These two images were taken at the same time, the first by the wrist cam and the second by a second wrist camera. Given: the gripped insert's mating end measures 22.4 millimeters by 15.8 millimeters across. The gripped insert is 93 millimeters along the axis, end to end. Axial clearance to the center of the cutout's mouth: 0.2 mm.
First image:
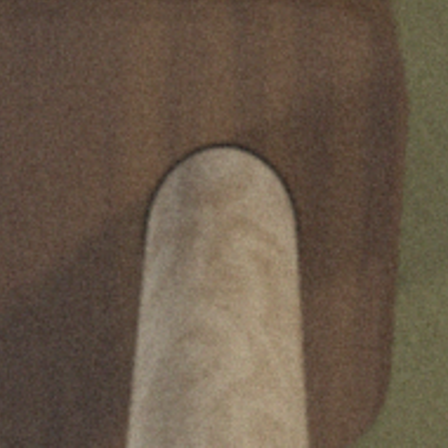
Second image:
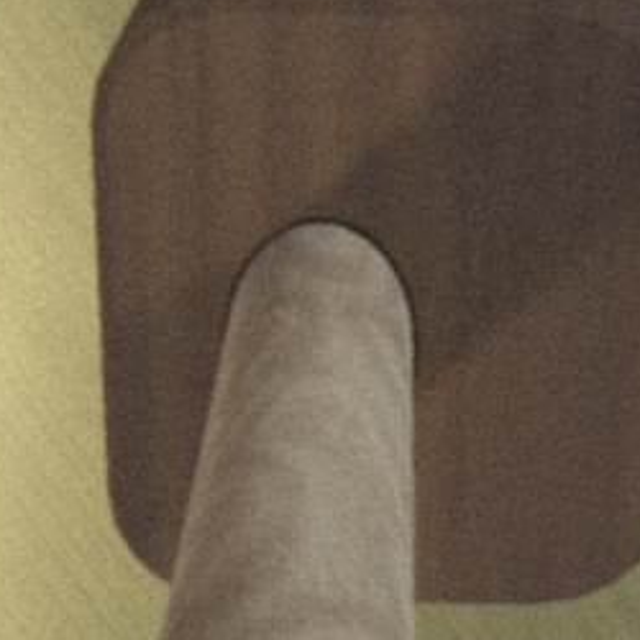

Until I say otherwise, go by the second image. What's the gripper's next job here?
It's lined up and straight, so push it straight in.

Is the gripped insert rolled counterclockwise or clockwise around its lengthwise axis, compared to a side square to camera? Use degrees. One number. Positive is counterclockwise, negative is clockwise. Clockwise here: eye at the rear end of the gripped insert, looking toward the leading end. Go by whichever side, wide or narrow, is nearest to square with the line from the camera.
6
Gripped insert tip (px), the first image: (221, 239)
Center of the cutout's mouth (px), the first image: (221, 238)
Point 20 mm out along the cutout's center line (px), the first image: (218, 356)
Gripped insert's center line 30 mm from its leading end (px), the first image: (218, 429)
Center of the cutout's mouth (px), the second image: (320, 342)
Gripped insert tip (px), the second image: (320, 343)
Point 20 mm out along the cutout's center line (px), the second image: (309, 465)
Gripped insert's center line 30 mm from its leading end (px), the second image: (299, 541)
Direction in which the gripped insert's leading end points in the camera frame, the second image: [0.00, -0.28, 0.96]
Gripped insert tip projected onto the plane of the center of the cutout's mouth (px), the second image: (320, 342)
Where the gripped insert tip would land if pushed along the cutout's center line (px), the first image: (221, 238)
